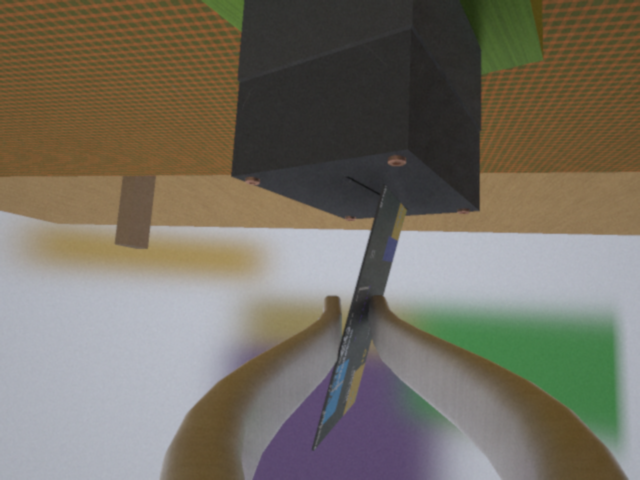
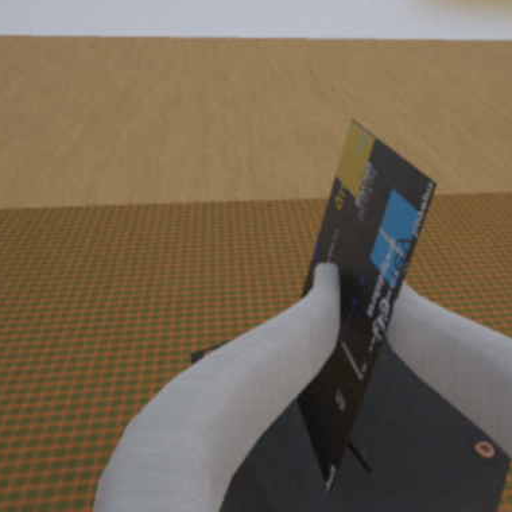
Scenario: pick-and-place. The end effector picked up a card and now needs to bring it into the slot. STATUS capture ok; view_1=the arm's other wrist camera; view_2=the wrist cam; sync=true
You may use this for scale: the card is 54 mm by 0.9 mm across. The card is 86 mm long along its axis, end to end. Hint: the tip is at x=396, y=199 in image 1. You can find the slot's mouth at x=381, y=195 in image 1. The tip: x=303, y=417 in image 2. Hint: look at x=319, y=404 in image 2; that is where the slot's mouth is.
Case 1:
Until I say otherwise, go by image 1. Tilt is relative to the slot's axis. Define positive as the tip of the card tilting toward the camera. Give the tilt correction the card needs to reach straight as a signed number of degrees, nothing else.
-6
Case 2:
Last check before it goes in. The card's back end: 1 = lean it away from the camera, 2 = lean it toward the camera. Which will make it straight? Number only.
2
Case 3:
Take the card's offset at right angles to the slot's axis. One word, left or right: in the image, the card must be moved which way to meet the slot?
left
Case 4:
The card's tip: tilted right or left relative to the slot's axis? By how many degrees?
right, 13 deg
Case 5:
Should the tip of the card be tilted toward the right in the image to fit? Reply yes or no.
no
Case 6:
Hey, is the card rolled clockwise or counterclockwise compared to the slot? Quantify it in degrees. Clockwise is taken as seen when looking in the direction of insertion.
clockwise, 15 deg
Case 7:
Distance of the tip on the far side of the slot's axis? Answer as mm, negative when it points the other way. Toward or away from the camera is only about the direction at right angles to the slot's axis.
-8
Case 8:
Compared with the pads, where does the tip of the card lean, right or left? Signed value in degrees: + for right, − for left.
16
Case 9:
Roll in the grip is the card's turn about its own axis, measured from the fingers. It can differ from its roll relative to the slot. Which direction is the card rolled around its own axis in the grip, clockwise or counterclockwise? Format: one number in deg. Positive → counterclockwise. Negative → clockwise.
17
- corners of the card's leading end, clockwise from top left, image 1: x=383, y=184, x=386, y=185, x=406, y=209, x=404, y=208
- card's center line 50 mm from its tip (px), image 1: x=361, y=329
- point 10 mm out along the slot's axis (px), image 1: x=380, y=220
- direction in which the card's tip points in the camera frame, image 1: [0.26, -0.97, -0.01]
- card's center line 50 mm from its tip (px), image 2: x=348, y=270
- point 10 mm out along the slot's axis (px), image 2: x=321, y=380
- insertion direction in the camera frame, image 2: [-0.04, 0.90, 0.43]
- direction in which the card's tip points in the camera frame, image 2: [-0.25, 0.92, 0.29]
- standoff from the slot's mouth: 3 mm
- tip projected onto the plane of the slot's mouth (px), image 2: x=302, y=425
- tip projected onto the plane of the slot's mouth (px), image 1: x=397, y=190
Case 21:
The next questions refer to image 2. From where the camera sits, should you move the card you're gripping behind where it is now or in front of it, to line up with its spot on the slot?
Behind
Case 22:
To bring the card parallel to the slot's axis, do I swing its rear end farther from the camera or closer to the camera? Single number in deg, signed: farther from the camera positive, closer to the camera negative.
-8
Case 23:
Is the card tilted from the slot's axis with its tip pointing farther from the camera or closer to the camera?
closer
